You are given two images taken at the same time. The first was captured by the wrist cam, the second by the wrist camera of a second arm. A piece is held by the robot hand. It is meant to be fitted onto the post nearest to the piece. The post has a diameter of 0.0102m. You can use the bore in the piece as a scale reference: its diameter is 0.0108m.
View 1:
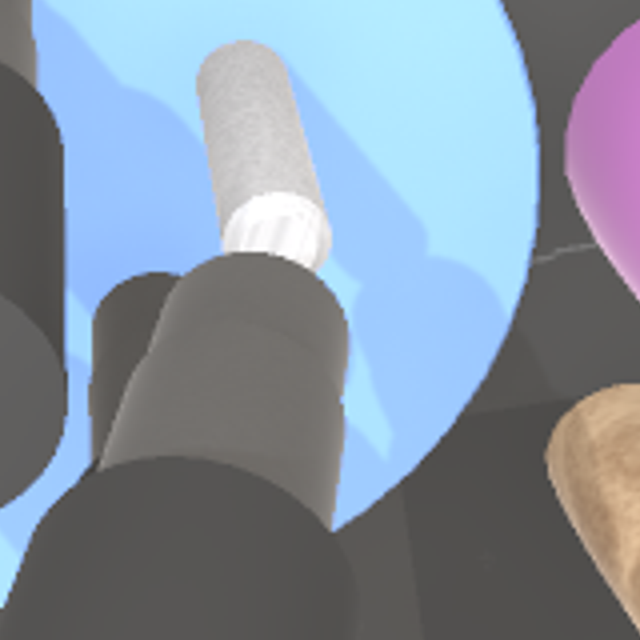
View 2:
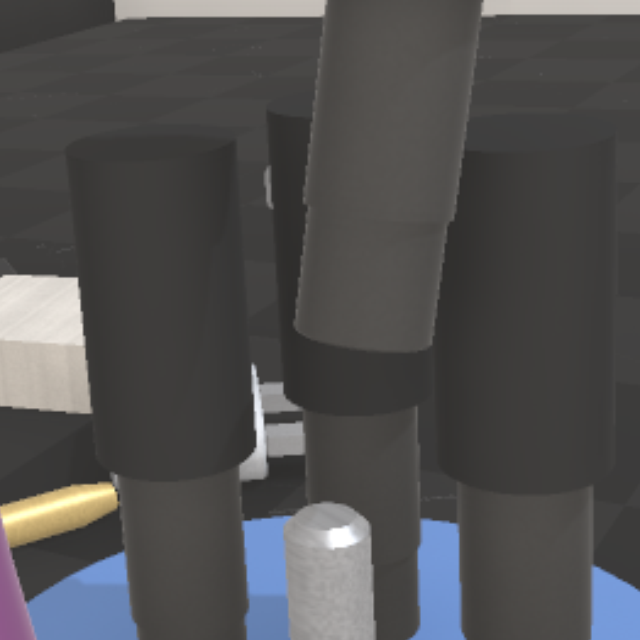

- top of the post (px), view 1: (278, 249)
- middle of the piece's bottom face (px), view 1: (253, 336)
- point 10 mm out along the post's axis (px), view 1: (290, 301)
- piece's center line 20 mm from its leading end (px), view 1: (224, 456)
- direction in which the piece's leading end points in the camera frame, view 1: [0.24, -0.40, 0.88]
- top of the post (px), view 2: (325, 516)
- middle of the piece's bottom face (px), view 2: (362, 335)
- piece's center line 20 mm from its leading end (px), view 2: (384, 162)
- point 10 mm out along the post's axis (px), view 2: (321, 438)
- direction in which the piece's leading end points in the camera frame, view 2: [-0.09, 0.98, 0.18]
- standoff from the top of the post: 22 mm
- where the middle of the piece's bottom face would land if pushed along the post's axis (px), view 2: (370, 509)
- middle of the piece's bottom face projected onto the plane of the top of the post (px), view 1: (232, 218)

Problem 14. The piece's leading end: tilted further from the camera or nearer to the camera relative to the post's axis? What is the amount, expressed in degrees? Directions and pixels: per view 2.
nearer, 7 deg

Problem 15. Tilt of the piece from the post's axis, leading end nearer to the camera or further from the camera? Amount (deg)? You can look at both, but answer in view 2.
nearer, 7 deg

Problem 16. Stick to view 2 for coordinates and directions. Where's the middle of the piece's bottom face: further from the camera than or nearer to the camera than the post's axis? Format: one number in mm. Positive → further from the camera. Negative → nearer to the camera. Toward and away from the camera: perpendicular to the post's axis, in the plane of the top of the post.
2

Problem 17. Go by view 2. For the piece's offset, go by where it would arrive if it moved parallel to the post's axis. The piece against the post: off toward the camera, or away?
away

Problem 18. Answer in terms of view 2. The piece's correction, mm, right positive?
-5 mm

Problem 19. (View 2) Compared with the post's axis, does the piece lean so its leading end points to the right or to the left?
left
